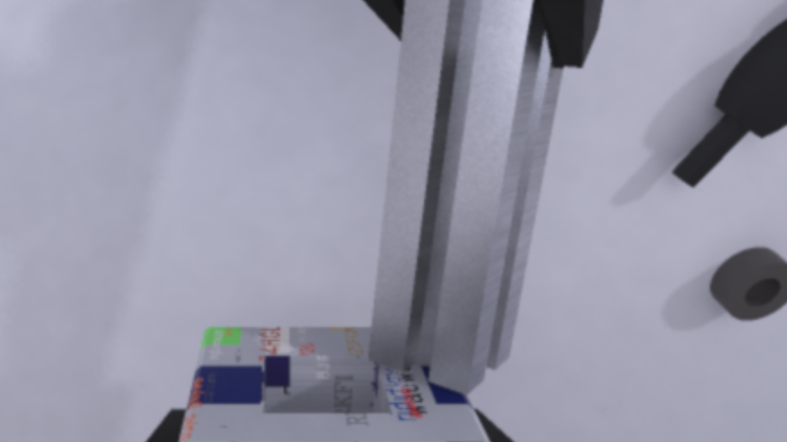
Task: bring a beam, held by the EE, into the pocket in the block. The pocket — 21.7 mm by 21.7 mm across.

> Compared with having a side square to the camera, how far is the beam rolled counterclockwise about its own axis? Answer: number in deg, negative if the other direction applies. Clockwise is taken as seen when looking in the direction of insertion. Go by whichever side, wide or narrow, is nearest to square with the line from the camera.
-22

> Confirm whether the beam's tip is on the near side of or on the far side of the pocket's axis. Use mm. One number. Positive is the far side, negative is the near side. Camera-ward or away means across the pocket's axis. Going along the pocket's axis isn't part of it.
12

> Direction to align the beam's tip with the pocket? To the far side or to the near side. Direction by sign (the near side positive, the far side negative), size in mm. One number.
12

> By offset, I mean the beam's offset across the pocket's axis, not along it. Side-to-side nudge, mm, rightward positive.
-21 mm

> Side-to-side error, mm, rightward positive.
21 mm

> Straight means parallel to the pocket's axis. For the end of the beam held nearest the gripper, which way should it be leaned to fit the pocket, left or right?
left

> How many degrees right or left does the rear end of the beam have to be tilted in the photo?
3° left.

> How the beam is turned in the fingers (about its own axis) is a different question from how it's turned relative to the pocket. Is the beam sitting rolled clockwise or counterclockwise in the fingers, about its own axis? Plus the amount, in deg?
0°
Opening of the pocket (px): (323, 382)
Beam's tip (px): (439, 358)
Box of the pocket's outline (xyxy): [262, 356, 392, 413]
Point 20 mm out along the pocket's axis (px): (326, 278)
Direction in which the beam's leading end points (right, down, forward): [-0.05, 0.92, 0.38]
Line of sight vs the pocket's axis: 62°
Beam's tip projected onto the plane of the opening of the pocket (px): (439, 362)
